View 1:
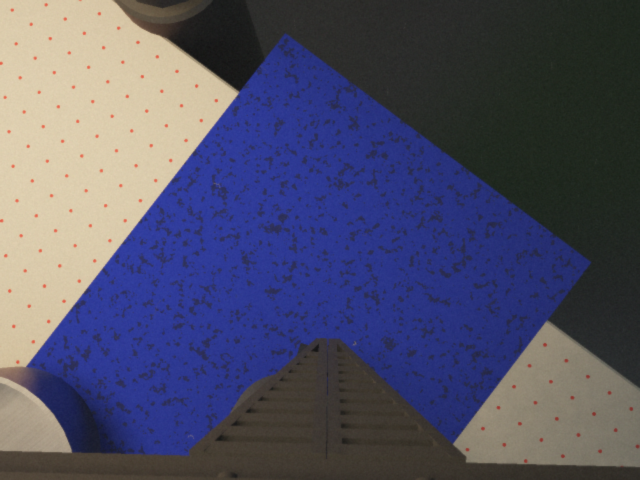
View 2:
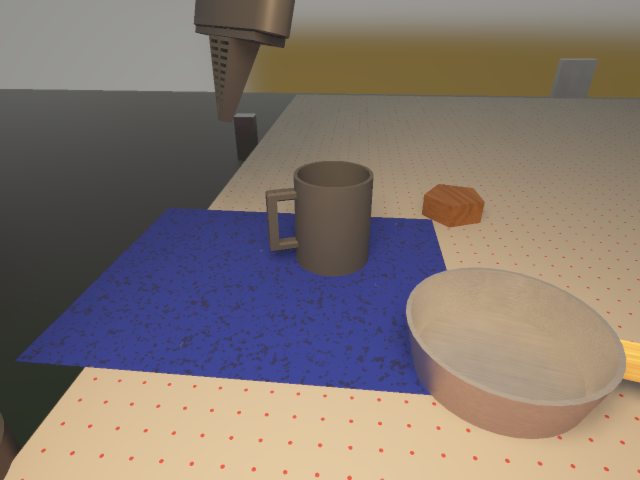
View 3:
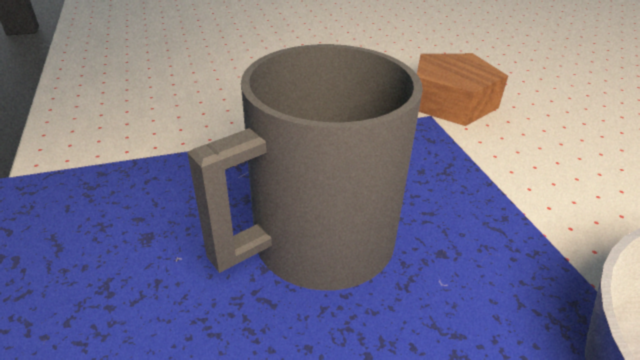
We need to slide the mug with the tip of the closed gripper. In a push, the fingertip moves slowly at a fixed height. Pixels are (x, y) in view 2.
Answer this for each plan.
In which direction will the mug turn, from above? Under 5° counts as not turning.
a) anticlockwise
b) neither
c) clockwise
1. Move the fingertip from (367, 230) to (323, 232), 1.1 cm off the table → a
